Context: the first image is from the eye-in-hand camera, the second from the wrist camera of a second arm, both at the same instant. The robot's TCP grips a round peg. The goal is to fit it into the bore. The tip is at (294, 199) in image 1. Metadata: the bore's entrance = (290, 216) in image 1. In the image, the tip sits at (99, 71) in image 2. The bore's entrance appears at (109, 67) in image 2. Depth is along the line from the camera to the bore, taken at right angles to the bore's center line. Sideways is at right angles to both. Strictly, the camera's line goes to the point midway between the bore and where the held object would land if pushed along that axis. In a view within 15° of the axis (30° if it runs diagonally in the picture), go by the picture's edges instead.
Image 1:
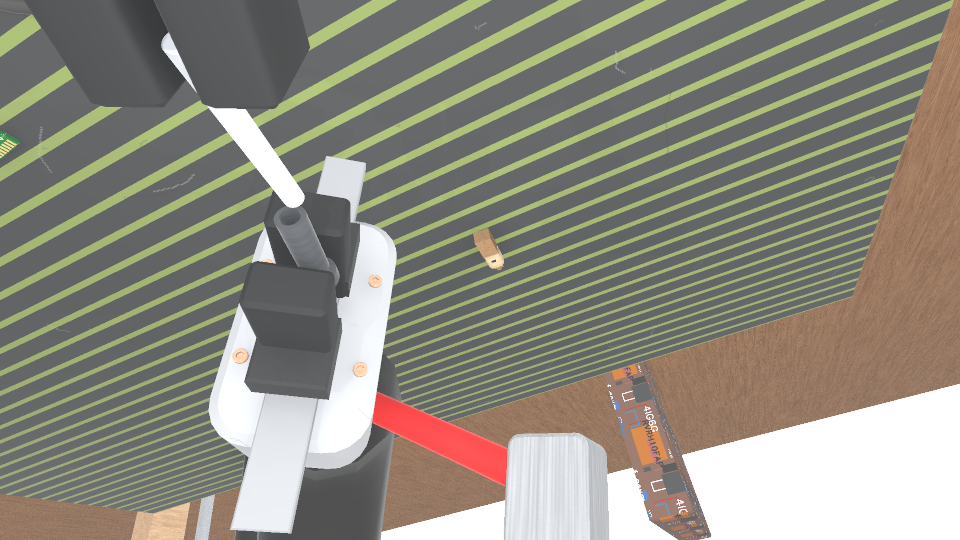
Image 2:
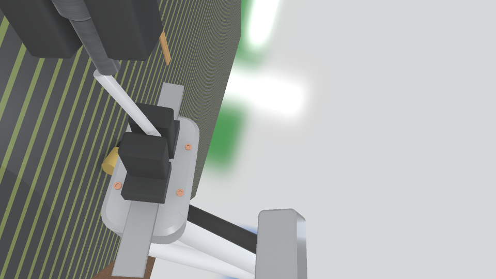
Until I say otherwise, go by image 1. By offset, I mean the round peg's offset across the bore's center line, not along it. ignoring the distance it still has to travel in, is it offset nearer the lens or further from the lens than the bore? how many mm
further from the lens, 3 mm
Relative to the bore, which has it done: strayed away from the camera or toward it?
away
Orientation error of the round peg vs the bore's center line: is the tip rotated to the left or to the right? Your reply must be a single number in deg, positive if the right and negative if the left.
7.0
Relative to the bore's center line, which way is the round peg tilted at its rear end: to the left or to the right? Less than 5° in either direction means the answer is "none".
Left
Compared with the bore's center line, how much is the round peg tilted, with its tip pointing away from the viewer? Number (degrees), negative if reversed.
11.0
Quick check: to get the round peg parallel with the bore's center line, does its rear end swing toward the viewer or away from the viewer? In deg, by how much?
11.0° away
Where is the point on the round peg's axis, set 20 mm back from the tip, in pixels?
(261, 153)
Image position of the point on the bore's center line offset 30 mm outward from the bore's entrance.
(242, 120)
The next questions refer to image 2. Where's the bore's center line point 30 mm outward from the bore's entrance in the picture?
(131, 112)
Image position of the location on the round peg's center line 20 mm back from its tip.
(127, 103)
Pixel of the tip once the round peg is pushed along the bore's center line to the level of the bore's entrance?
(97, 67)
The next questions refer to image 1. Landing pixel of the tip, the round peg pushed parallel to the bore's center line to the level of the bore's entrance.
(297, 204)
